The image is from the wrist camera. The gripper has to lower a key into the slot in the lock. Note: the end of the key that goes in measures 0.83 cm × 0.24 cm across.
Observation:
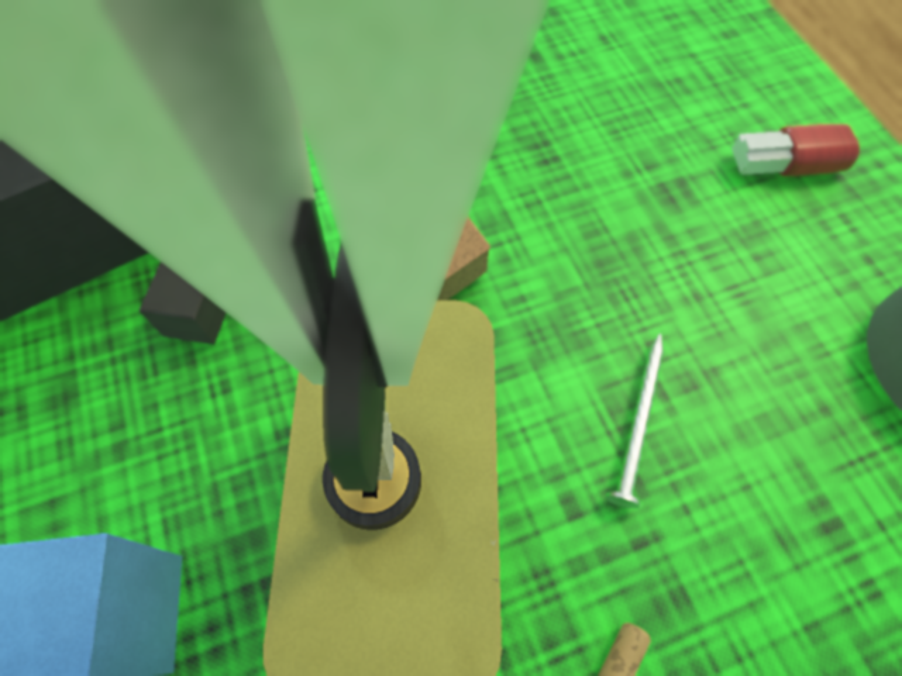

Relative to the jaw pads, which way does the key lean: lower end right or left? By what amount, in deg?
Left, 1.1 degrees
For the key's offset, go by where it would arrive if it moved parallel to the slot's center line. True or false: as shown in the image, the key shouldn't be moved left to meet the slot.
False
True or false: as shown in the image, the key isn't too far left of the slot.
True
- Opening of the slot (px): (371, 474)
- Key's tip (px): (387, 460)
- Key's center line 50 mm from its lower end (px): (355, 343)
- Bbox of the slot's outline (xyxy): [362, 452, 380, 498]
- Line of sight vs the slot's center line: 15.0 degrees
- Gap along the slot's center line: 9 mm
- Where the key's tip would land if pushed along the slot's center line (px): (391, 472)
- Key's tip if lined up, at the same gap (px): (366, 463)
